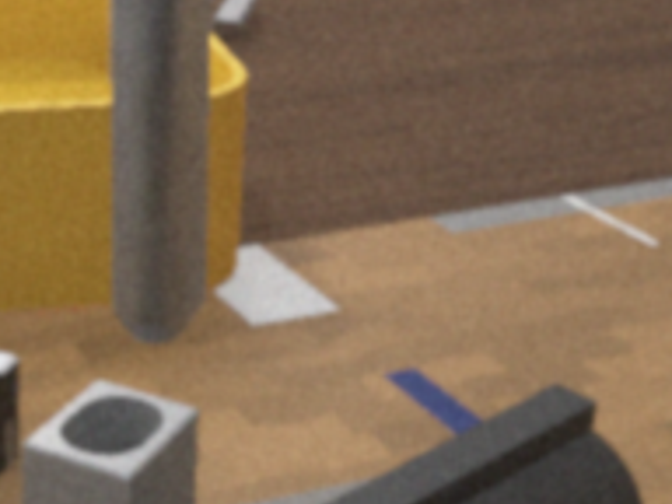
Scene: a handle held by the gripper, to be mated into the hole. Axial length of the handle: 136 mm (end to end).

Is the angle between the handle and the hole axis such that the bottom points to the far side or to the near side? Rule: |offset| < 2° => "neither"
neither

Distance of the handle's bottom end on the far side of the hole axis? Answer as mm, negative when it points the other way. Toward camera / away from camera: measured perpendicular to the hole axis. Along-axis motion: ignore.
5.3

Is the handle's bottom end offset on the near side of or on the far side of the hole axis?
far side

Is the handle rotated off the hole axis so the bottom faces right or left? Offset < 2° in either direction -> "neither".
neither

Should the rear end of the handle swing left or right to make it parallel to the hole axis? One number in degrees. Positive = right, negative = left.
1

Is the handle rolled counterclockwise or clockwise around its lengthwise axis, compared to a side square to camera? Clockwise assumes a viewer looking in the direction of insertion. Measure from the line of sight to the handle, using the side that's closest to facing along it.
clockwise
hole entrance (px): (112, 424)
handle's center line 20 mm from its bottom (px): (160, 190)
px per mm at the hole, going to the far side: 3.9
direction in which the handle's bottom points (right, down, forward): [0.04, 0.94, 0.34]
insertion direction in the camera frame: [0.01, 0.94, 0.33]
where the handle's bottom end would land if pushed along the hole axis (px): (157, 406)
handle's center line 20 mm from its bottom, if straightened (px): (163, 190)
